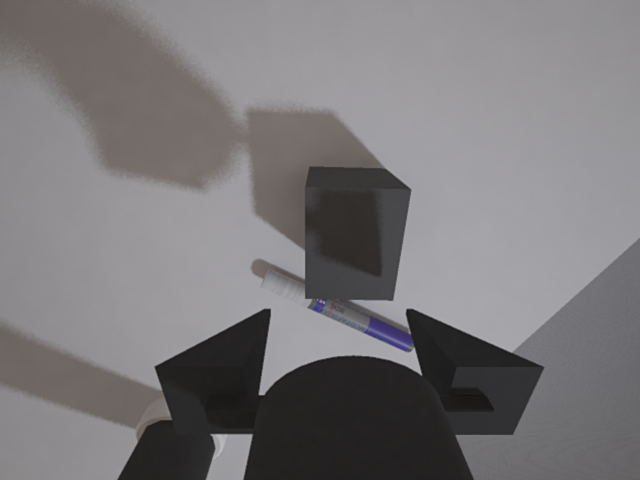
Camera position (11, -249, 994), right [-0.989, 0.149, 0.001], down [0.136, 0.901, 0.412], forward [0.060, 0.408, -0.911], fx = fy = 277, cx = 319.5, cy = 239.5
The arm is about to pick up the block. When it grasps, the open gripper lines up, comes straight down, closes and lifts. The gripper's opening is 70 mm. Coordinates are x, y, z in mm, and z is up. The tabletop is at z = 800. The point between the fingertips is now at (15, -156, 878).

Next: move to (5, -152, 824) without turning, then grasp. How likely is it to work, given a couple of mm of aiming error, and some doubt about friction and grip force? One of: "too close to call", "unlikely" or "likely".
likely

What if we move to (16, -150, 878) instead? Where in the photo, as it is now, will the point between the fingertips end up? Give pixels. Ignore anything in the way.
(337, 319)

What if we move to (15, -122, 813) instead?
(338, 291)

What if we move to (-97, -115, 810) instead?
(482, 278)

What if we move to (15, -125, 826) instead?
(339, 297)

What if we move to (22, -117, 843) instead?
(332, 324)

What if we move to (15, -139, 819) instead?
(336, 276)

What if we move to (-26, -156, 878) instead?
(418, 301)
